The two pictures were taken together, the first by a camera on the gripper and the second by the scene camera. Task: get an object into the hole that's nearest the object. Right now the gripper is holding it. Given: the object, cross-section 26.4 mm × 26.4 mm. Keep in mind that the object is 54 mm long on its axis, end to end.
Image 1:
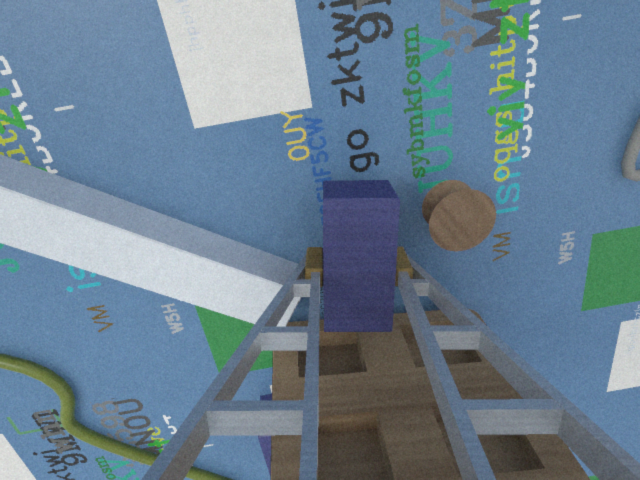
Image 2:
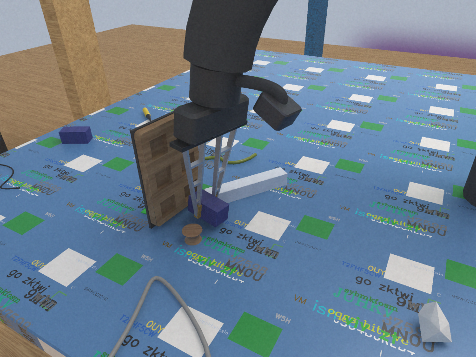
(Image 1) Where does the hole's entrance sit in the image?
(329, 351)

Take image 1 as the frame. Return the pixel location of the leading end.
(355, 314)

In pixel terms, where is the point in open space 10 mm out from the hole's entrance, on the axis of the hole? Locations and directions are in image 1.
(329, 332)

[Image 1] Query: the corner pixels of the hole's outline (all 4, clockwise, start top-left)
(296, 332), (356, 328), (367, 371), (298, 377)

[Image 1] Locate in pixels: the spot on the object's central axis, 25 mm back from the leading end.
(356, 259)

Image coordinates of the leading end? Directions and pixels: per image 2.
(194, 199)

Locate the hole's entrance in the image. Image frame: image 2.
(191, 190)

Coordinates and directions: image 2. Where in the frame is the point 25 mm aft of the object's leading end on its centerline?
(207, 206)

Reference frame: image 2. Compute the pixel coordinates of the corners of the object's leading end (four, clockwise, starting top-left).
(188, 195), (200, 188), (199, 202), (187, 209)

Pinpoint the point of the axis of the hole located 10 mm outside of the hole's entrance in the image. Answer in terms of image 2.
(196, 192)

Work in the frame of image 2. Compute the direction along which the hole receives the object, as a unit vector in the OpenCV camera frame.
[-0.81, -0.31, 0.49]

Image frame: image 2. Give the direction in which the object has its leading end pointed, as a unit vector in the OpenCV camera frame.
[-0.79, -0.40, 0.46]

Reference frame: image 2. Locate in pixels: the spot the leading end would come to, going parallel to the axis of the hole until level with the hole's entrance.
(186, 195)

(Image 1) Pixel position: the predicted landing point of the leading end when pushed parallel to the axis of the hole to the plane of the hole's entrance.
(355, 345)

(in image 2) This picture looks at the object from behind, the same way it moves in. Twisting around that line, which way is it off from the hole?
Clockwise.

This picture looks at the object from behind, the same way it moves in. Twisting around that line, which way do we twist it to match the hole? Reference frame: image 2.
Counterclockwise.

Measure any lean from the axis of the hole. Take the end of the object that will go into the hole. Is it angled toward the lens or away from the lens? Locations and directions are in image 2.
Toward the lens

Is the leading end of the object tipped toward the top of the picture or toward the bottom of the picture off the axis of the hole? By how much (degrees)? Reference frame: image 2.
up, 5°

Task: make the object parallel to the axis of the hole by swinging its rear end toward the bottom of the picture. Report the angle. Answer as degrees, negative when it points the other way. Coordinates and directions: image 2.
-5

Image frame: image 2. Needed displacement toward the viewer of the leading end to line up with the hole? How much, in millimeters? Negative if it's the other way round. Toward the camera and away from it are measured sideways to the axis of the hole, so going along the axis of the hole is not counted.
-6

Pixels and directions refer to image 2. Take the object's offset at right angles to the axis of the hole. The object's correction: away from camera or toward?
Away from the camera.

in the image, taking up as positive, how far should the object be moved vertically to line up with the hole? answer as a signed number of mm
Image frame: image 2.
+10 mm

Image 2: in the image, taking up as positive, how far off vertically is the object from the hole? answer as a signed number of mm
-10 mm
